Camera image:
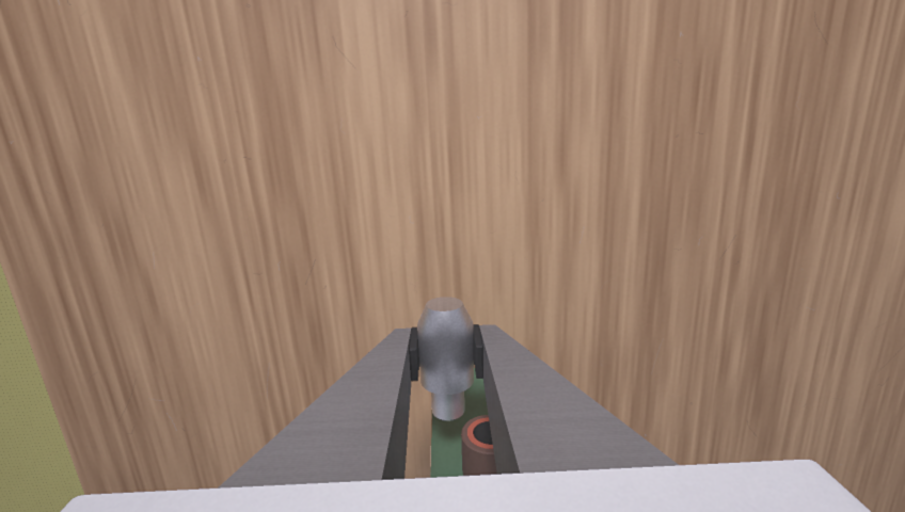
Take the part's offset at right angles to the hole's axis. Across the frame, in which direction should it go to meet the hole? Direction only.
right
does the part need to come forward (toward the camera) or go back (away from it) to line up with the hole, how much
forward, 8.7 mm
